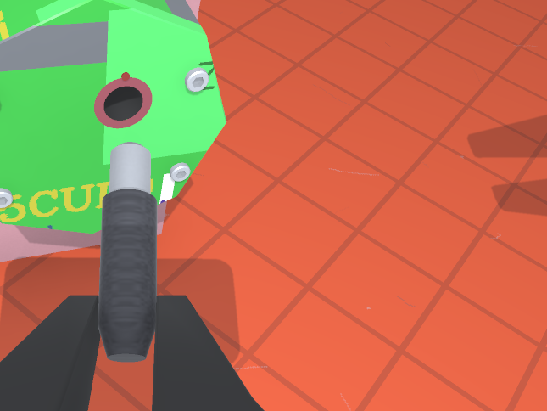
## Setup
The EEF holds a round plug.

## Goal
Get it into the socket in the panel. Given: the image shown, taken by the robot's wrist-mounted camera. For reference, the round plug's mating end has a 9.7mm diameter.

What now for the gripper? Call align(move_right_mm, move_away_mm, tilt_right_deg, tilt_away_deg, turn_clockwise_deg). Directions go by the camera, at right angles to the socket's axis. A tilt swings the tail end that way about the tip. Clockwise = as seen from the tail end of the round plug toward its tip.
align(2.7, -2.4, 21, -10, 0)
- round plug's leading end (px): (130, 149)
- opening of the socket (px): (123, 103)
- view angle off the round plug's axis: 58°
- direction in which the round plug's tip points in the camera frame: [0.00, -0.95, 0.30]
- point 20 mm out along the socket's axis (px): (147, 159)
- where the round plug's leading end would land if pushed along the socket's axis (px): (116, 115)
